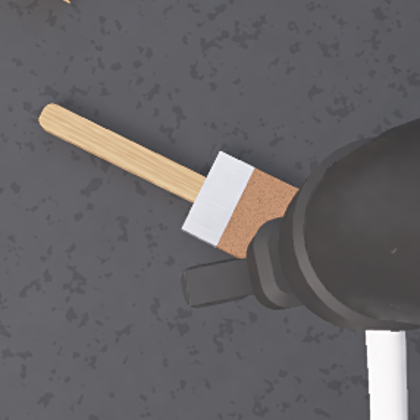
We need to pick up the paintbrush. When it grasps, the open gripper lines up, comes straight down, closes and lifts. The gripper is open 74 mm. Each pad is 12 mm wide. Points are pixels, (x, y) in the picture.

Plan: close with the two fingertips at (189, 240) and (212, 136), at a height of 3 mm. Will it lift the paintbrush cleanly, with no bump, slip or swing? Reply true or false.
true
